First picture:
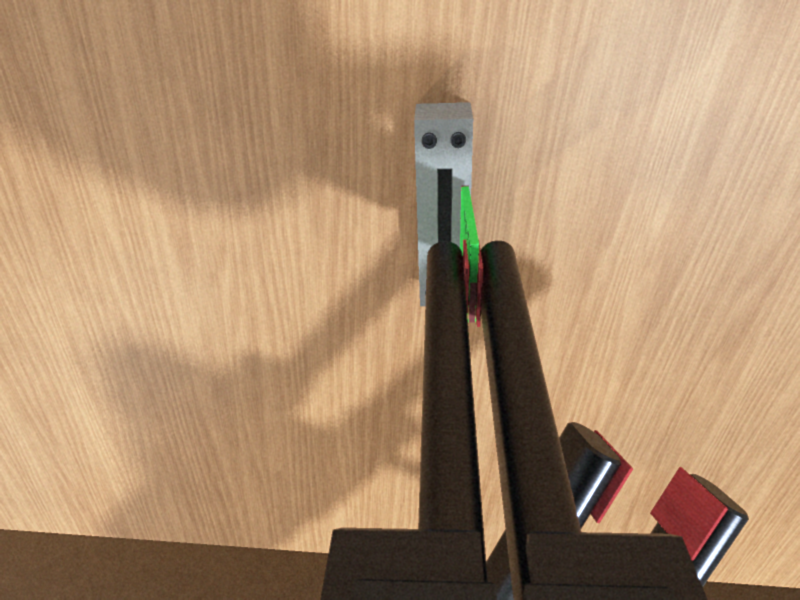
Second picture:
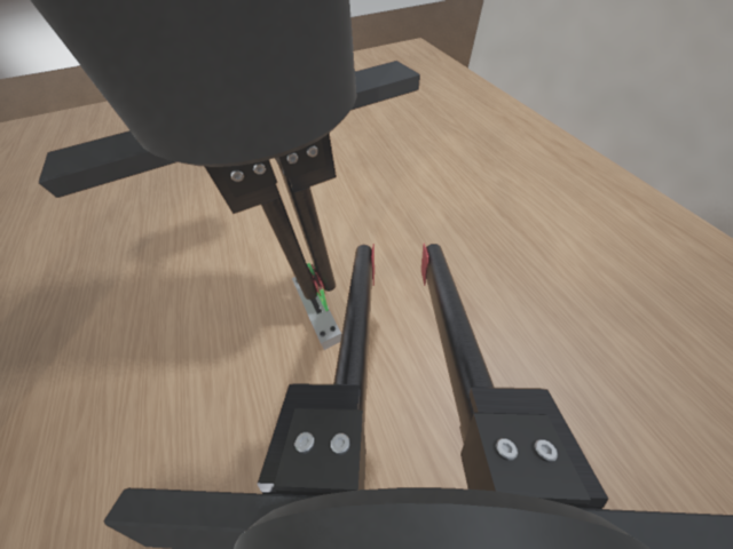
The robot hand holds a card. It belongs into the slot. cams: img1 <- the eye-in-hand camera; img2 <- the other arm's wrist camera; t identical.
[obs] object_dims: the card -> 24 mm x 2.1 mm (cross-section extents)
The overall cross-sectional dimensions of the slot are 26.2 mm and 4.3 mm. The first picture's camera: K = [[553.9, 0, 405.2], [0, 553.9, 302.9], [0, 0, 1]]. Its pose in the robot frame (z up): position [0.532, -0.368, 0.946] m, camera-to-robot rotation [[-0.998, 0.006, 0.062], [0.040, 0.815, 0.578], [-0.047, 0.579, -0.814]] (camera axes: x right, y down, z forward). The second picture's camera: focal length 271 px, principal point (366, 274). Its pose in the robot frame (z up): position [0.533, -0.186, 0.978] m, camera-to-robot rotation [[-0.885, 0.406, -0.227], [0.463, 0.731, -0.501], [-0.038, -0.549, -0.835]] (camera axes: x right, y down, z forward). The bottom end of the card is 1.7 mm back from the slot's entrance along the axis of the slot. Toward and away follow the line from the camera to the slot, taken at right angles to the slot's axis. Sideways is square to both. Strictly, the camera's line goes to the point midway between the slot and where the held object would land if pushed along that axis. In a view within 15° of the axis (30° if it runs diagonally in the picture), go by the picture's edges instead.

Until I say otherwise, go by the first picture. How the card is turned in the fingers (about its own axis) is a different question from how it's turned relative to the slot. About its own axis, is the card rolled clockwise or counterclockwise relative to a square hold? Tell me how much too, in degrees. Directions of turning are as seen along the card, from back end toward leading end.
0 degrees
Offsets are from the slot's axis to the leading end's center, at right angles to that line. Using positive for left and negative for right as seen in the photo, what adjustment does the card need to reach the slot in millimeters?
+5.4 mm
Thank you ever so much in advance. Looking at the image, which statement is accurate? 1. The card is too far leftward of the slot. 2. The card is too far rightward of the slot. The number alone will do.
2
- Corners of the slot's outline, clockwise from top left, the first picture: (437, 168), (452, 168), (451, 249), (437, 249)
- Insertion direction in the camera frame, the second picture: [0.04, 0.55, 0.84]
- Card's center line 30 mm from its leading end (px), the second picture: (315, 277)
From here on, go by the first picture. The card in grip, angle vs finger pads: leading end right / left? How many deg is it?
Left, 2 degrees
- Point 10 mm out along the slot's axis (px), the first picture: (445, 226)
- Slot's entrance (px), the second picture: (313, 299)
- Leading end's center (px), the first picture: (463, 222)
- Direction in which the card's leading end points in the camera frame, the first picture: [0.01, -0.61, 0.80]
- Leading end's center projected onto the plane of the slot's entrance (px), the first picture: (463, 220)
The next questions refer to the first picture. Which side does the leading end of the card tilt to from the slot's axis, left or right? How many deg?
Left, 2 degrees
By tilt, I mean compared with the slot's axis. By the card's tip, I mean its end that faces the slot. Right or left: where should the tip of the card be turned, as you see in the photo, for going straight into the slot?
right
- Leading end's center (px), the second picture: (321, 298)
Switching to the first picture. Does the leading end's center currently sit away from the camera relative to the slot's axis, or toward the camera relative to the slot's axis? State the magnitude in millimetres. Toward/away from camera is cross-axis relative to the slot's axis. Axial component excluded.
Away, 3.4 mm
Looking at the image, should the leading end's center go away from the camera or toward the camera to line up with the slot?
Toward
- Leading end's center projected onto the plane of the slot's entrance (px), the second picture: (321, 299)
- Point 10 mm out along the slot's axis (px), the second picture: (310, 293)
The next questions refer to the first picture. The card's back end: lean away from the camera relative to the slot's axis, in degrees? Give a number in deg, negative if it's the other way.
2
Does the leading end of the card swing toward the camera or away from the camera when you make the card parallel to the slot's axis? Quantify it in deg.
Away, 2 degrees
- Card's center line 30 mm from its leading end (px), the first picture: (472, 281)
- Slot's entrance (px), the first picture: (444, 210)
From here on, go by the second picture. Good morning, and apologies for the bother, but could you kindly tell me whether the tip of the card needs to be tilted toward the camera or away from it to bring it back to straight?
Toward
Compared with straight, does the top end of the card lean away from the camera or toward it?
toward
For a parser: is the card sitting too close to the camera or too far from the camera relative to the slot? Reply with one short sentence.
It is too close to the camera.
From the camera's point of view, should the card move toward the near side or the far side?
Toward the far side.
